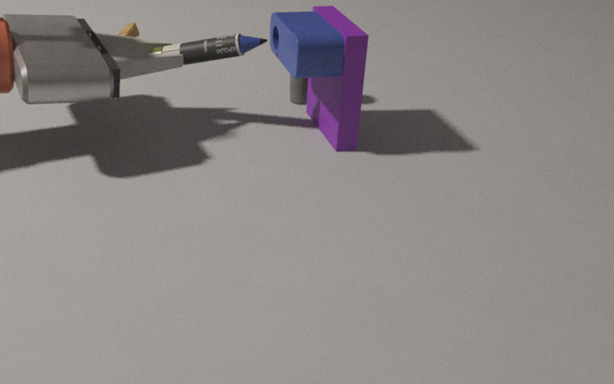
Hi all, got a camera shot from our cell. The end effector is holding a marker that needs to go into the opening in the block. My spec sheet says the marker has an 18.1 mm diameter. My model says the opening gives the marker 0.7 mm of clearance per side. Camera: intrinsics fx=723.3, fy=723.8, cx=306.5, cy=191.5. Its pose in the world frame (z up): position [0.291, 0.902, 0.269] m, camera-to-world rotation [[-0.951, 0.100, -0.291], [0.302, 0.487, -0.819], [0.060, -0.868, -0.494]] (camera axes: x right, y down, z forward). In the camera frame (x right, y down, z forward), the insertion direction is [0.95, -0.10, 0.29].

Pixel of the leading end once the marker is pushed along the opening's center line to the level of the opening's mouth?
(278, 39)
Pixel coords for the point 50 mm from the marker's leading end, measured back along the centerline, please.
(209, 49)
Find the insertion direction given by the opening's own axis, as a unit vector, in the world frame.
[-1.00, 0.00, 0.00]
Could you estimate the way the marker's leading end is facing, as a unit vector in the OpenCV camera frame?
[0.96, -0.11, -0.25]
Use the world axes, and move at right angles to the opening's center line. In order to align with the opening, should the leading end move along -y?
Yes
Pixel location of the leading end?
(267, 40)
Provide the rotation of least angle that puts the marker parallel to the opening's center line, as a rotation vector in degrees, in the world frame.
[0, -16, 27]
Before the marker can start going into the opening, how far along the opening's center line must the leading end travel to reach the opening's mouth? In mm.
9.3 mm
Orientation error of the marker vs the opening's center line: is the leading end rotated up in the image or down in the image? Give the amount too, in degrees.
Up, 7 deg
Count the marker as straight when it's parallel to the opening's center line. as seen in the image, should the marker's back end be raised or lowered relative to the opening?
it should be raised.
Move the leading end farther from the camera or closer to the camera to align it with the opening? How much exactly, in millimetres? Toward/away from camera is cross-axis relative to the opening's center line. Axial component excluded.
Unclear from this view: probably between 1.0 mm closer and 13.0 mm farther. A closer look or another angle would help.
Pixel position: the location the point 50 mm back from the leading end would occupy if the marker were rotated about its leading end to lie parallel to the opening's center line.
(206, 42)
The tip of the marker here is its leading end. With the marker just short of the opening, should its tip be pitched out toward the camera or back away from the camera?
Back away from the camera
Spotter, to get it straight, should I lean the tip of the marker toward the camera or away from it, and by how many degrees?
Away from the camera, 31°
